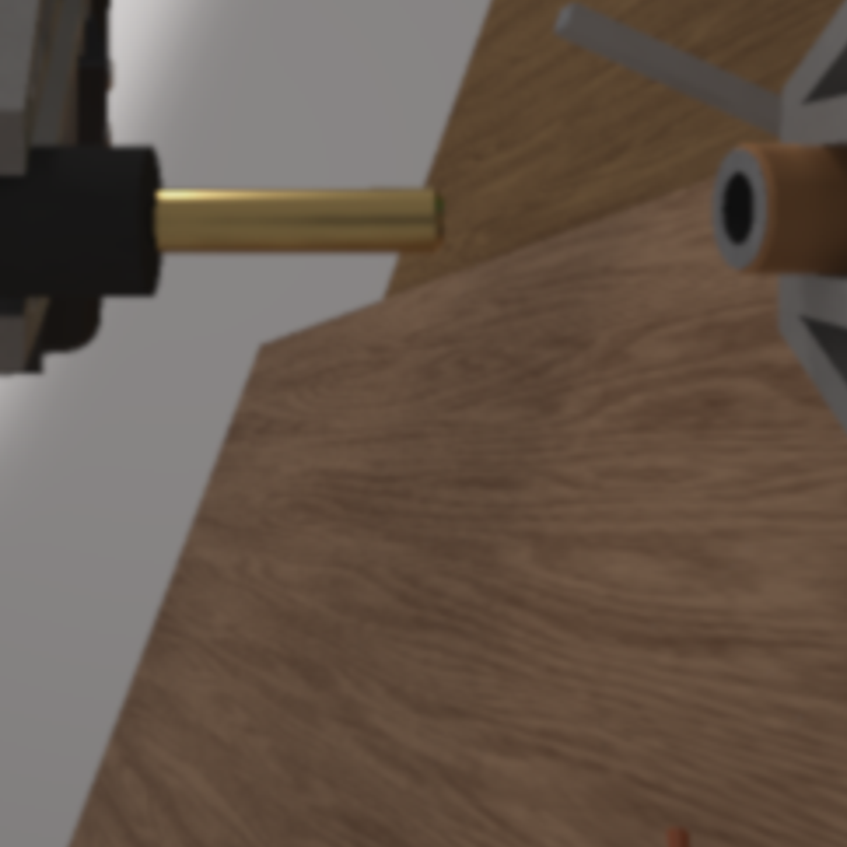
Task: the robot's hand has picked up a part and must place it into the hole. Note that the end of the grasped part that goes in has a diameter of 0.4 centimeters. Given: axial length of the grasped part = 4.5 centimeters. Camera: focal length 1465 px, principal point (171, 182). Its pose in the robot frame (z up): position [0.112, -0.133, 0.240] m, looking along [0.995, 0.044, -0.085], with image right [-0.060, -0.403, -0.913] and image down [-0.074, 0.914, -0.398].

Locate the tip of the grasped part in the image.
(444, 220)
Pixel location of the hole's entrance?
(738, 208)
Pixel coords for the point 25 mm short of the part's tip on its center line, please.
(42, 221)
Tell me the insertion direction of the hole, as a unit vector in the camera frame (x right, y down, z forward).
[1.00, 0.02, 0.06]
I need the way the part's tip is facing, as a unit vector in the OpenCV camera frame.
[0.99, -0.01, -0.16]
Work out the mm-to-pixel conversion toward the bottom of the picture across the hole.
15.8
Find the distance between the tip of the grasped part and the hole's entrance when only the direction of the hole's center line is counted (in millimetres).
19.7 mm
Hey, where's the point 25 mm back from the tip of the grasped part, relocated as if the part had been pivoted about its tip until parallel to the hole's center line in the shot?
(30, 212)
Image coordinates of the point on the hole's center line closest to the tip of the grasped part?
(433, 202)
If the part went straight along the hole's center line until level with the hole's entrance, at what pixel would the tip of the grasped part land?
(759, 226)
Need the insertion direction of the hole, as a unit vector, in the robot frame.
[0.00, -0.38, -0.93]
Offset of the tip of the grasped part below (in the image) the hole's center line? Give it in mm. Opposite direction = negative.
1.1
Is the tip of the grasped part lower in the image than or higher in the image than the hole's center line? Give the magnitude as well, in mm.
lower, 1.1 mm
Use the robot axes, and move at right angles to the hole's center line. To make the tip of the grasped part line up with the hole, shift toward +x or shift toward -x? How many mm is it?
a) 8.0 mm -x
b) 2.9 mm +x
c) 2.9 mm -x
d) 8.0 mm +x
b
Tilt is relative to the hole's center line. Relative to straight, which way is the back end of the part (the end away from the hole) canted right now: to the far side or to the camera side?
Far side
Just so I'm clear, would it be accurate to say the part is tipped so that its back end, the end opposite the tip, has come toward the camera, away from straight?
No
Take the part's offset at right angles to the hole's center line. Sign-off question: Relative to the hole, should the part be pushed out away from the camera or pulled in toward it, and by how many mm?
Out away from the camera, 2.9 mm
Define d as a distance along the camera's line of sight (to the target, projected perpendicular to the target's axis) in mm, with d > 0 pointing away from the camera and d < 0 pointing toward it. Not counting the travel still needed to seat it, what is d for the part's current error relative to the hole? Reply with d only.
-2.9
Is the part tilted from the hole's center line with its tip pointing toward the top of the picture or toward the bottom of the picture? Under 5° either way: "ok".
ok
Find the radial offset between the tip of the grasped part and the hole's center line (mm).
3.1 mm
